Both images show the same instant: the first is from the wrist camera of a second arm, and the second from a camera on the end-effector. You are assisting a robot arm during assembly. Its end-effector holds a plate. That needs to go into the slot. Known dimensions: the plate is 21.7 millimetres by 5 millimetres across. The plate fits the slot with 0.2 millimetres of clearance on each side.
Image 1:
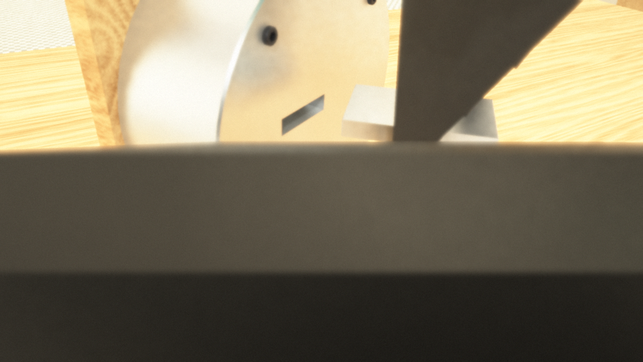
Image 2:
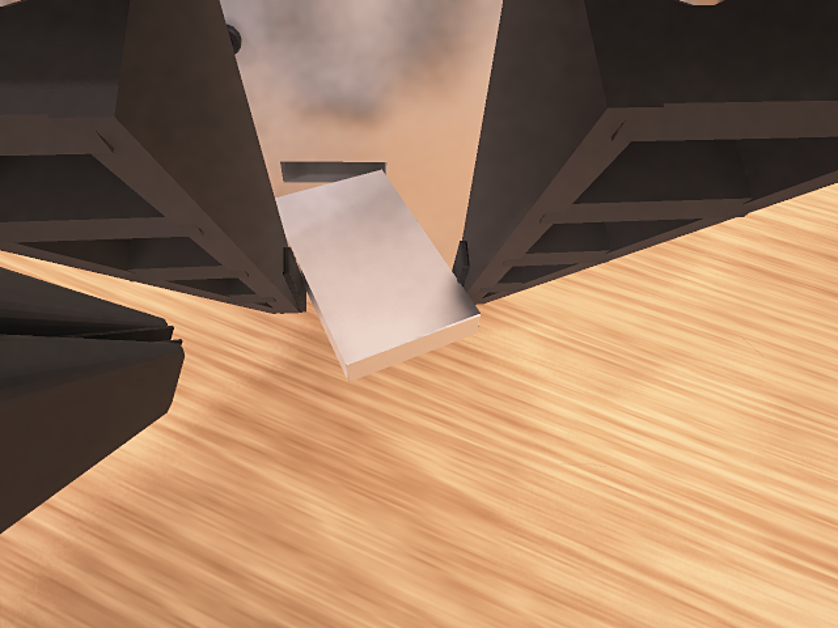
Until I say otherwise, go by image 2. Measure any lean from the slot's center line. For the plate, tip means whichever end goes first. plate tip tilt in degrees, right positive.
-20

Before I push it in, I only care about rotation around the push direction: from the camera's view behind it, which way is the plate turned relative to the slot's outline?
Counterclockwise

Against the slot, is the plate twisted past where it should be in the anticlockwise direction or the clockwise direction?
anticlockwise

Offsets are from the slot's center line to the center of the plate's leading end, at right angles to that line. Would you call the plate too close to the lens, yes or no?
Yes

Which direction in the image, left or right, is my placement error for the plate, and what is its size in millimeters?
Left, 1 mm

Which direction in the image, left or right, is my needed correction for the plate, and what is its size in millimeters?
Right, 1 mm

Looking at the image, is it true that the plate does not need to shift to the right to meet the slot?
No
